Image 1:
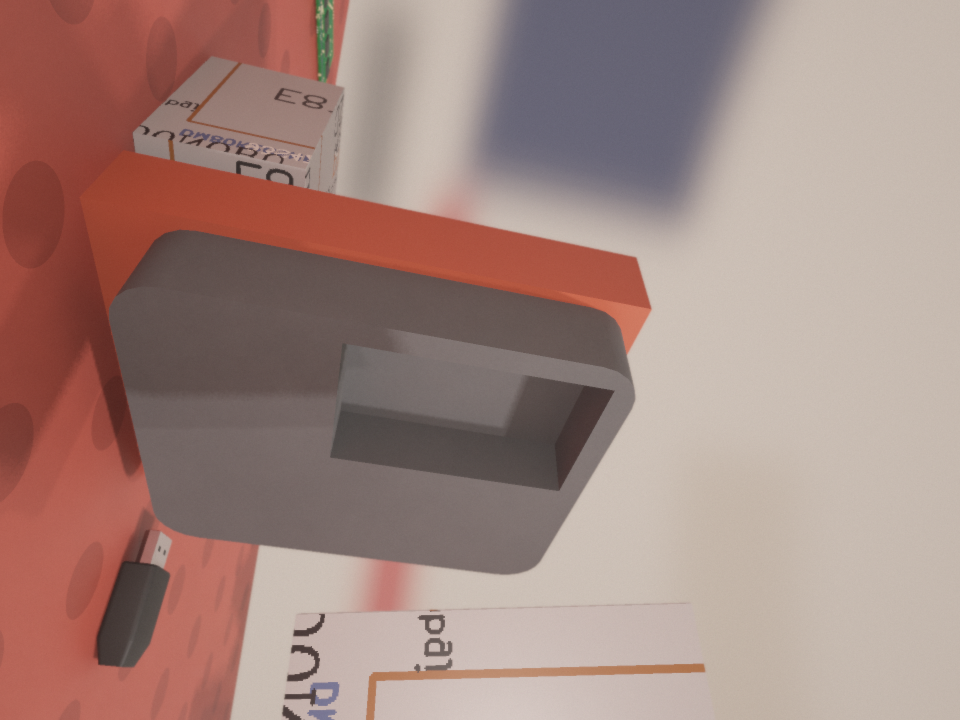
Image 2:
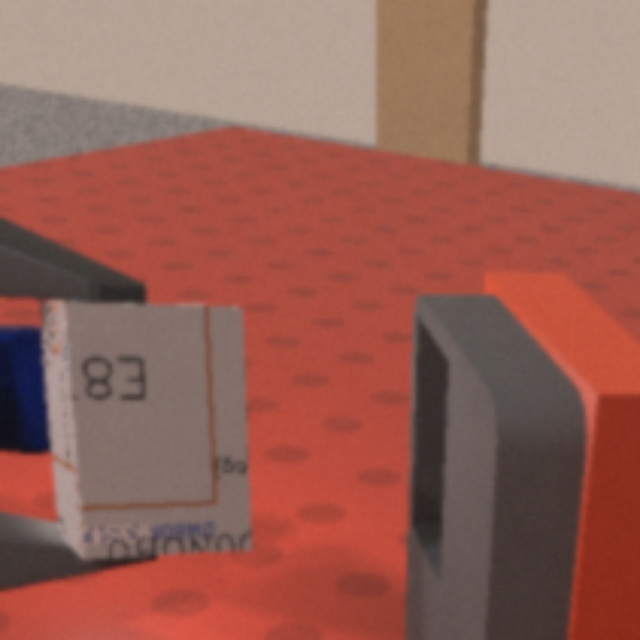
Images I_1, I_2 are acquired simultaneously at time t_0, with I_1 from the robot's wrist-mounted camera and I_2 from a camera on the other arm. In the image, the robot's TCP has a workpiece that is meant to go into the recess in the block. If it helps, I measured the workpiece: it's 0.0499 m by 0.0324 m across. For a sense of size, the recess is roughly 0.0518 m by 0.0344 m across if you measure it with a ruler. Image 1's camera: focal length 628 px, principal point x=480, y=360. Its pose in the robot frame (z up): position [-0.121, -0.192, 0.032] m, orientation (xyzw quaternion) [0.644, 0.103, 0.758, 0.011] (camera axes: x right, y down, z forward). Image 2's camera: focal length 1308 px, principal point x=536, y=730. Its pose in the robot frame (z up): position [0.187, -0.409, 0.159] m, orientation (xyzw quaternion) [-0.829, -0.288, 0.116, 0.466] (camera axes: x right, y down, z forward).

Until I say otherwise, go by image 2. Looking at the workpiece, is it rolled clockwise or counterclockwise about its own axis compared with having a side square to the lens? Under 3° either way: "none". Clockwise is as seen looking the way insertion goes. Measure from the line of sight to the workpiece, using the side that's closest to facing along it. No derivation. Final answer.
clockwise
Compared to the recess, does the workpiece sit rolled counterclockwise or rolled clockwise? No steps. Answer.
counterclockwise
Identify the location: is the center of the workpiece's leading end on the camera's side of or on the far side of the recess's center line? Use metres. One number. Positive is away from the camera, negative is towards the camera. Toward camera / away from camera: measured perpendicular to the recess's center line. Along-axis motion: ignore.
0.0042
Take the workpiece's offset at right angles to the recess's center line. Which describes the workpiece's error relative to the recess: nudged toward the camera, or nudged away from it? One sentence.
It's nudged away from the camera.
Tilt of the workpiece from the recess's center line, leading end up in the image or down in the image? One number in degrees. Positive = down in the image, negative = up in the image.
0.2
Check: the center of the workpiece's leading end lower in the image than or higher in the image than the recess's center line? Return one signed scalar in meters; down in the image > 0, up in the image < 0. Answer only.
-0.0065
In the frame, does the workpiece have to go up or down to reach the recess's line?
It has to go down in the frame.
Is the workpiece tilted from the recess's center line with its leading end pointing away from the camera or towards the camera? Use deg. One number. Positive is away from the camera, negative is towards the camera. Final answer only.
11.6
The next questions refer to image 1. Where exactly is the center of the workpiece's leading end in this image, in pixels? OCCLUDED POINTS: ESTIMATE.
x=494, y=634
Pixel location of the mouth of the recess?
x=463, y=426
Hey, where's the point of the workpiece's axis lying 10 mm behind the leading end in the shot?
x=496, y=711
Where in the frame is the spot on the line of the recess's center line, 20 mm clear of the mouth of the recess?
x=460, y=511
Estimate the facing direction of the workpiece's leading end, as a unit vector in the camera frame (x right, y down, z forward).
[-0.02, -0.82, 0.57]
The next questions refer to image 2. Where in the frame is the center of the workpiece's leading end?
x=227, y=425
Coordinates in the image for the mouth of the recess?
x=428, y=450
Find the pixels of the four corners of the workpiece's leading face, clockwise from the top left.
x=203, y=305, x=242, y=307, x=252, y=549, x=213, y=526
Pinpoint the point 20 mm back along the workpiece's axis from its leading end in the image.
x=134, y=426
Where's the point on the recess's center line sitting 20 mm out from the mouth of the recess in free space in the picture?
x=340, y=452
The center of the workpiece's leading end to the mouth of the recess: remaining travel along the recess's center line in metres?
0.0442 m
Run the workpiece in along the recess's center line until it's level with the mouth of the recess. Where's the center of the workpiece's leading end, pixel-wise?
x=424, y=421
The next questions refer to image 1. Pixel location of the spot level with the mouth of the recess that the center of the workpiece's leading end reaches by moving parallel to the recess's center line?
x=493, y=410
